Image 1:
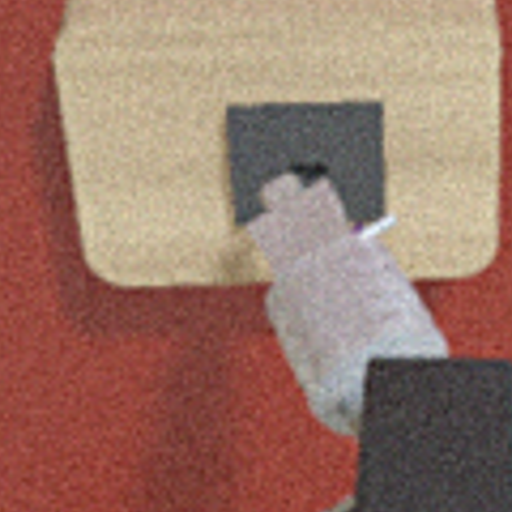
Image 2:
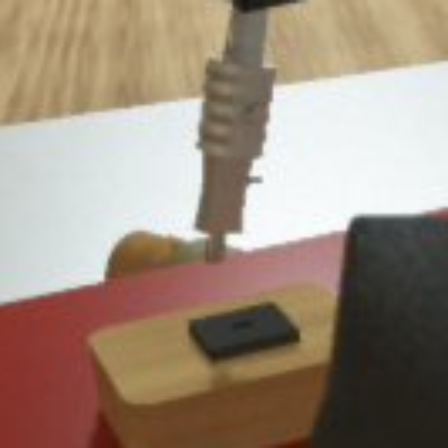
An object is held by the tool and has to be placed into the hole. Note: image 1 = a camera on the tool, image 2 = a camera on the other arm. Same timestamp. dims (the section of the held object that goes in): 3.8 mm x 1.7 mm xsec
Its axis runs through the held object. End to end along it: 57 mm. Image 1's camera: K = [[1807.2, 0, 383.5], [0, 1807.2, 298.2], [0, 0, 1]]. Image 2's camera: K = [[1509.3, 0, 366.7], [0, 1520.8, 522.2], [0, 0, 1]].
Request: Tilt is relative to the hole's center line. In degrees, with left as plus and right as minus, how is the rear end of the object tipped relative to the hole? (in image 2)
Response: -16°

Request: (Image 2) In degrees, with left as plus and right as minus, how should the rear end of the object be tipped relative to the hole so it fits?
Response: +16°

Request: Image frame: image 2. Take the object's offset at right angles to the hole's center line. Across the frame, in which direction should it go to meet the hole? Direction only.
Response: right

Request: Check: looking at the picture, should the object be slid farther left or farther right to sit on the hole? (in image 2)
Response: Farther right

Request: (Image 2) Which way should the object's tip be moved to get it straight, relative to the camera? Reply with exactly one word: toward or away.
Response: away

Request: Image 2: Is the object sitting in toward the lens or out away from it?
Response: out

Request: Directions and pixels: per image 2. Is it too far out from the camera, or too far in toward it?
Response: Too far out from the camera, 4 mm.

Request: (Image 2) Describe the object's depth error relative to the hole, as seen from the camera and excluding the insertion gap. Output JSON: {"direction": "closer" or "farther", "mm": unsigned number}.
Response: {"direction": "farther", "mm": 4}
